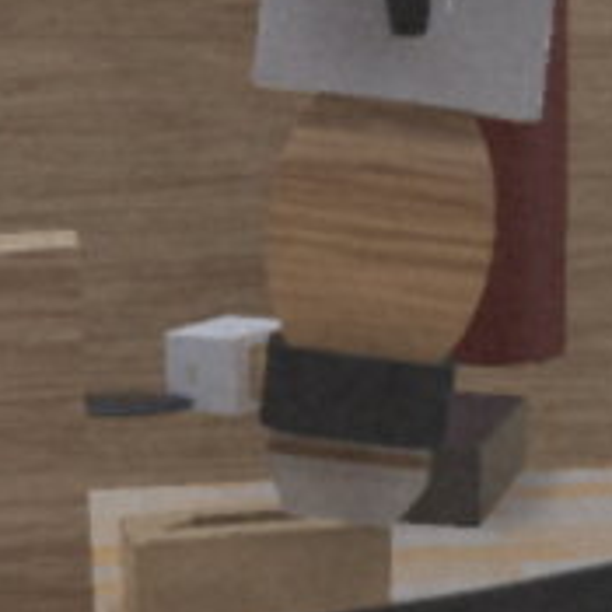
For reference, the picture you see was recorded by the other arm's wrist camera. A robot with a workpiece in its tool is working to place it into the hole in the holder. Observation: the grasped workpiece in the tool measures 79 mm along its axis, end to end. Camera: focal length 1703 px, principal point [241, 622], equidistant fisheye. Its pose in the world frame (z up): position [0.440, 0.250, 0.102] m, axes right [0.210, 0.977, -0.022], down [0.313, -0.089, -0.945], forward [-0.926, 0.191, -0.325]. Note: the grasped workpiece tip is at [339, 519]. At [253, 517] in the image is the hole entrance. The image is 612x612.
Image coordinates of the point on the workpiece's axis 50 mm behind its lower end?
[388, 140]

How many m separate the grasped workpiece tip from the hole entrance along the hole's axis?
0.0023 m

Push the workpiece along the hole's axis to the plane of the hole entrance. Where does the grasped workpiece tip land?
[340, 536]

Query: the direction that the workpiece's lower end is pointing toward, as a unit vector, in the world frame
[0.01, -0.14, -0.99]

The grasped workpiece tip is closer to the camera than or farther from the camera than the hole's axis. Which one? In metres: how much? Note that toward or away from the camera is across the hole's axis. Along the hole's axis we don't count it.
Closer, 0.0101 m

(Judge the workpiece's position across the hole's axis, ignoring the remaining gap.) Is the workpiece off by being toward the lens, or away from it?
Toward the lens, 10.1 mm.

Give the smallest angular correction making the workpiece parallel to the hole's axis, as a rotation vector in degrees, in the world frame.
[8, 0, 0]

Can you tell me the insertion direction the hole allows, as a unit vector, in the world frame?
[0.00, 0.00, -1.00]

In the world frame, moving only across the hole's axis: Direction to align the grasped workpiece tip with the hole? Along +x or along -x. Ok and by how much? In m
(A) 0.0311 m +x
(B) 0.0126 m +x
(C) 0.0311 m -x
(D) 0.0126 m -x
D

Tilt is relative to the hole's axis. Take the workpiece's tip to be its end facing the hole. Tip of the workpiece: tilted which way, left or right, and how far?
8° to the left

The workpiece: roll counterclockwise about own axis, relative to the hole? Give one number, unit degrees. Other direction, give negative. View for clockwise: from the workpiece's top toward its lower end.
-15

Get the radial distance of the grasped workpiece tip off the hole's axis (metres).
0.0154 m
